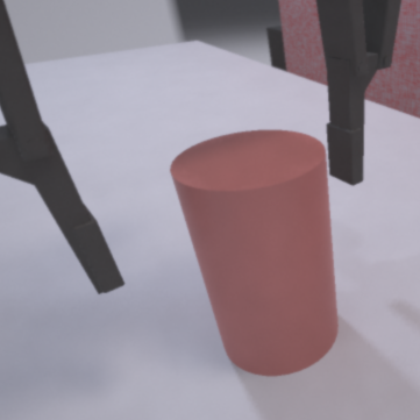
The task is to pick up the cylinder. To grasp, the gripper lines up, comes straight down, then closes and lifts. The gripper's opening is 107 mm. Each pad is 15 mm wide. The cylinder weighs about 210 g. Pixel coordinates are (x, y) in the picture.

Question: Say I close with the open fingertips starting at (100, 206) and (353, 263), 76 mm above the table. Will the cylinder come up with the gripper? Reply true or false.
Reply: false
